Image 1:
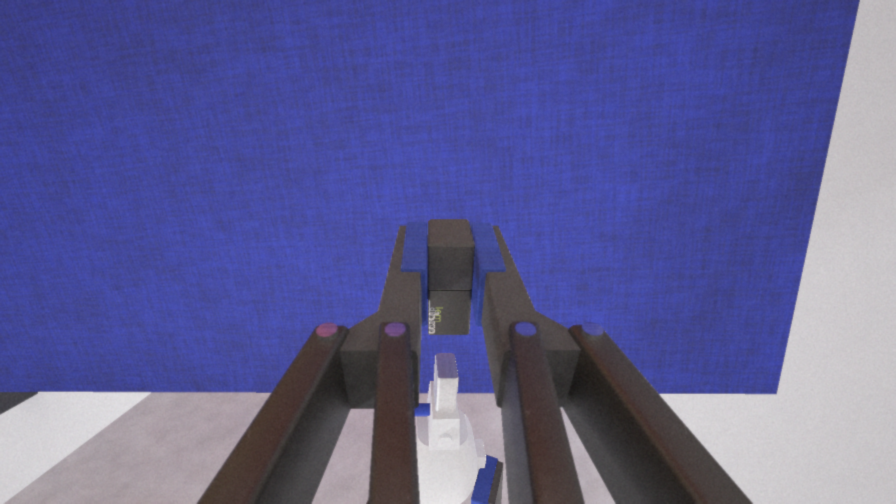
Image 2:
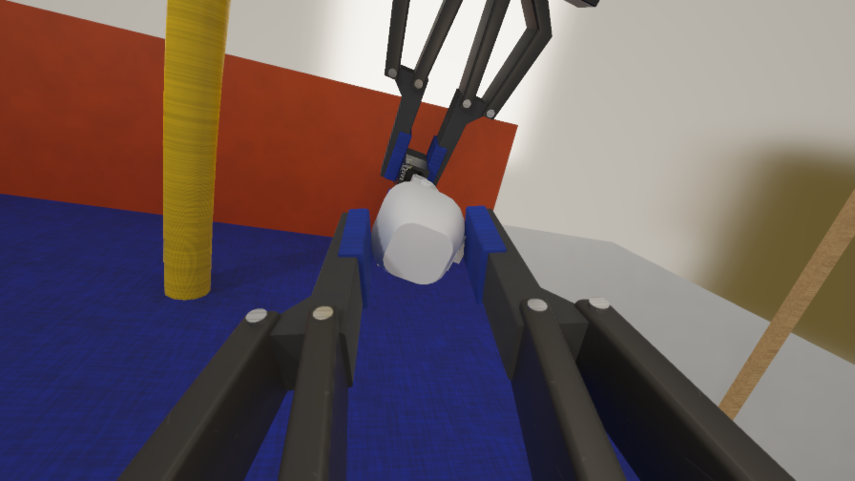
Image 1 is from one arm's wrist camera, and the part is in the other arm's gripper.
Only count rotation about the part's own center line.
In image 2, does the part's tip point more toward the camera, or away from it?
Away
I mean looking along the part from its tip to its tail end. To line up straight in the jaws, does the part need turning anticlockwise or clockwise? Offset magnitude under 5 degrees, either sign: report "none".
Clockwise
